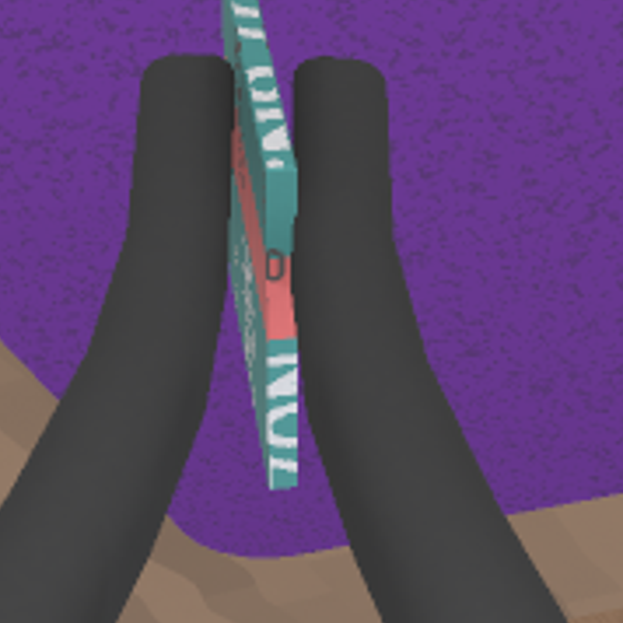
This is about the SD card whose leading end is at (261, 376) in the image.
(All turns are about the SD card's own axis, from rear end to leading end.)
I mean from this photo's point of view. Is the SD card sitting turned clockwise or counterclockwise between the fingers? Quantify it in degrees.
Counterclockwise, 9°
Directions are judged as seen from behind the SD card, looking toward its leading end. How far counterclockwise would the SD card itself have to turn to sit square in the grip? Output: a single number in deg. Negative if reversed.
-9
